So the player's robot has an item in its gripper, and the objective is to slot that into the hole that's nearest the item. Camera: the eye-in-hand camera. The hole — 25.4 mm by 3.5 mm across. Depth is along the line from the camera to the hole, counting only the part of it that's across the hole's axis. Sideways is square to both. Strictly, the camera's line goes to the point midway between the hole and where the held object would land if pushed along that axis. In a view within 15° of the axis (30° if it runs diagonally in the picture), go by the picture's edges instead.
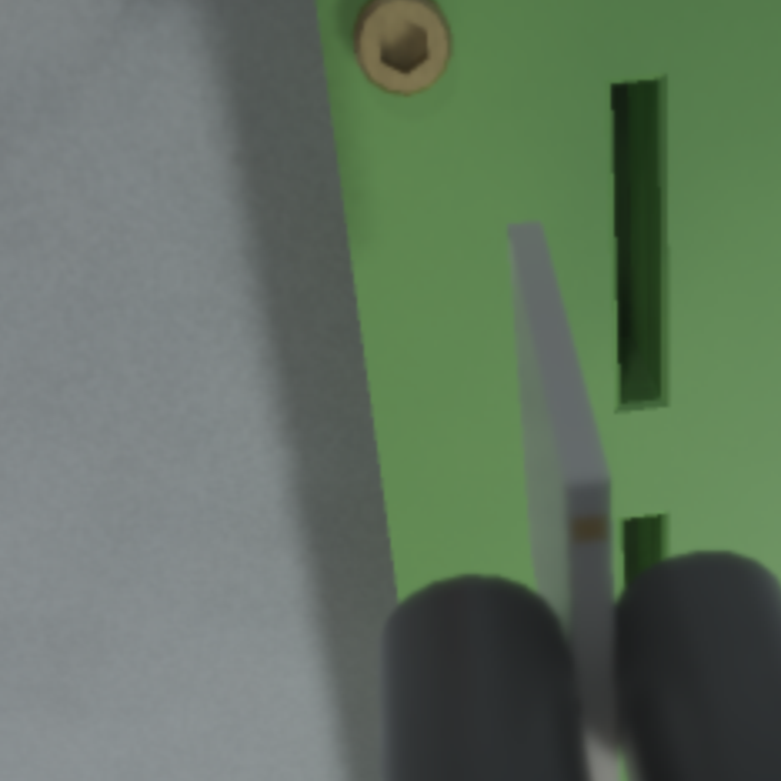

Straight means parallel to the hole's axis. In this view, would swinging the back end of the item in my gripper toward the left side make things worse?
Yes
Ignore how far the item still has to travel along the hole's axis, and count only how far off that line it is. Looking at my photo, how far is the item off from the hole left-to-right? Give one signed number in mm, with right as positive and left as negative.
-11 mm
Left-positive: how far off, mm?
11 mm
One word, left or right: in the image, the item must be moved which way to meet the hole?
right
